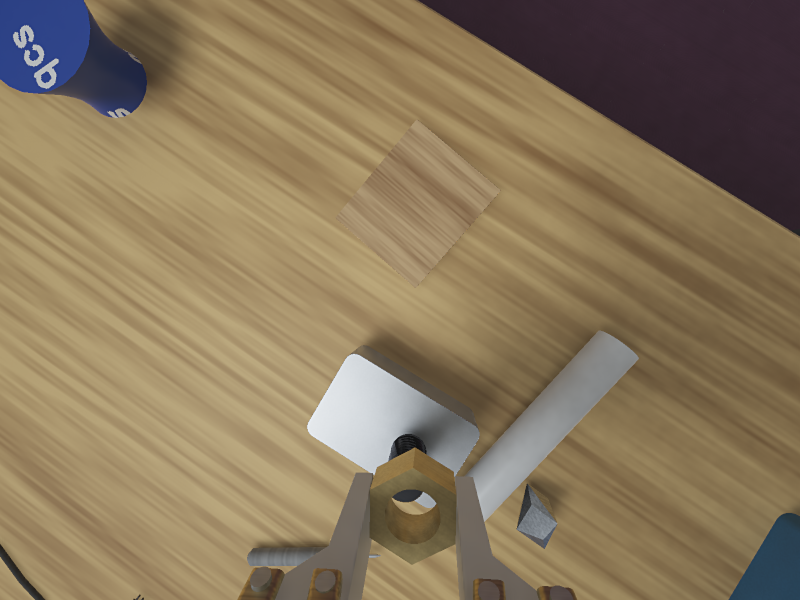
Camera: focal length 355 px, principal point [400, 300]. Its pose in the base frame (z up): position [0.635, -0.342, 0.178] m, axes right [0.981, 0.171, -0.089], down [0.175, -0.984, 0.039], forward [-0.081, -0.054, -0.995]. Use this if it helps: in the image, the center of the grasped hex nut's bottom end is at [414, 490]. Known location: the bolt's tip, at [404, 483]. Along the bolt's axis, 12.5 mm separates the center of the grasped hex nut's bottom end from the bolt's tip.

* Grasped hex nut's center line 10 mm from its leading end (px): [413, 509]
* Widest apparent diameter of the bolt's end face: 39 px
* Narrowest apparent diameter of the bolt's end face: 37 px
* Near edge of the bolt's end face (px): [406, 464]
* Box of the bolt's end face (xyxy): [385, 464, 423, 502]
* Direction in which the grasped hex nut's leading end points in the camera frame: [0.09, -0.04, 1.00]
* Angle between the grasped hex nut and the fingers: 14.9°
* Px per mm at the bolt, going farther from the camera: 2.6
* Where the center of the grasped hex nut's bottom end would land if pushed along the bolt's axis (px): [416, 471]
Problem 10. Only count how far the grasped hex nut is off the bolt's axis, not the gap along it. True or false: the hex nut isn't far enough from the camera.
True
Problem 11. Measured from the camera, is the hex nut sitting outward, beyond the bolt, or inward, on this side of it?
Inward
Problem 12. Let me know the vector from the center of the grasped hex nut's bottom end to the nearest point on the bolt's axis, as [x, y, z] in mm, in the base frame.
[-3.5, -5.4, 0.0]
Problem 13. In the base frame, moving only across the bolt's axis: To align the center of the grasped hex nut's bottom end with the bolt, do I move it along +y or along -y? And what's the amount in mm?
5.4 mm -y
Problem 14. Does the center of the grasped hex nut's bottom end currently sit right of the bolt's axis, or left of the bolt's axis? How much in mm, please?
3.8 mm right
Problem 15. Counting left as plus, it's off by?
-3.8 mm
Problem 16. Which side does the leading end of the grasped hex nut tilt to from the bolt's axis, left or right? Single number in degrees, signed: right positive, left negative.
0.0
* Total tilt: 0.0°
